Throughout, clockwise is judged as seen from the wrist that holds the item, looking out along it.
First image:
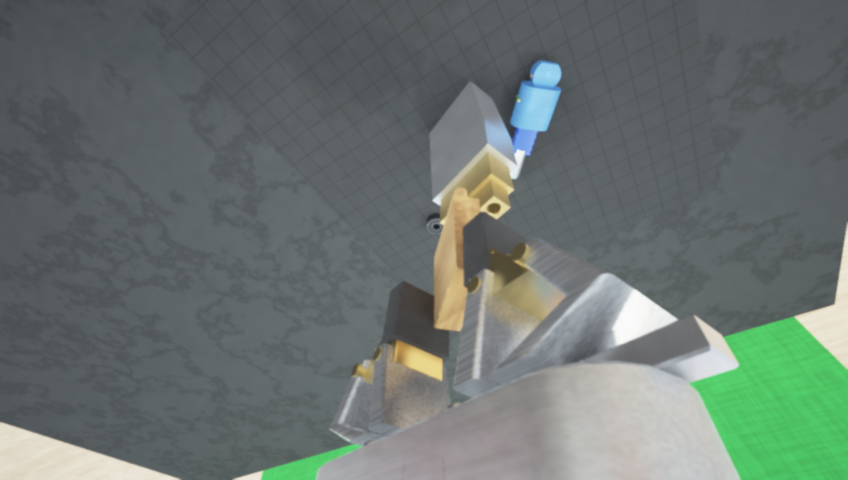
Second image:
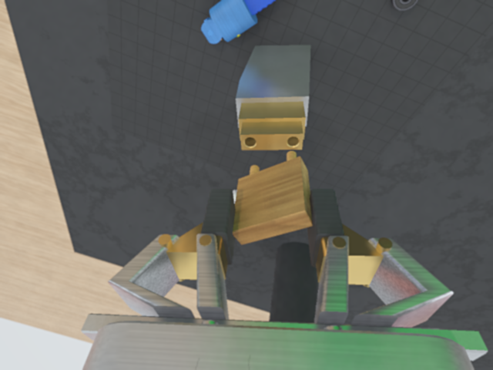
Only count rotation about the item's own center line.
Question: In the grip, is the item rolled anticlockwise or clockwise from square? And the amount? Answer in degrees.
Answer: 26° anticlockwise
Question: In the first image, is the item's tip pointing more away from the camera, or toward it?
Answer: away
